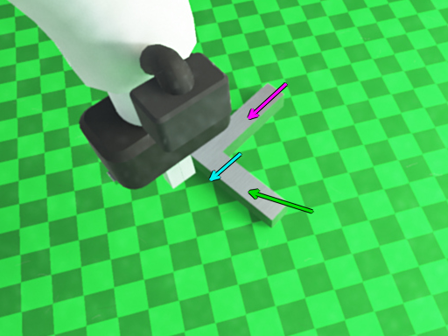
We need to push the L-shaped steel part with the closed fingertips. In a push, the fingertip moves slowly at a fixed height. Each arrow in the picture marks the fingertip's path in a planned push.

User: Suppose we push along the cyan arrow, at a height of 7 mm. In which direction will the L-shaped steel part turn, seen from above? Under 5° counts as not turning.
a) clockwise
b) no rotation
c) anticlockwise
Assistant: b
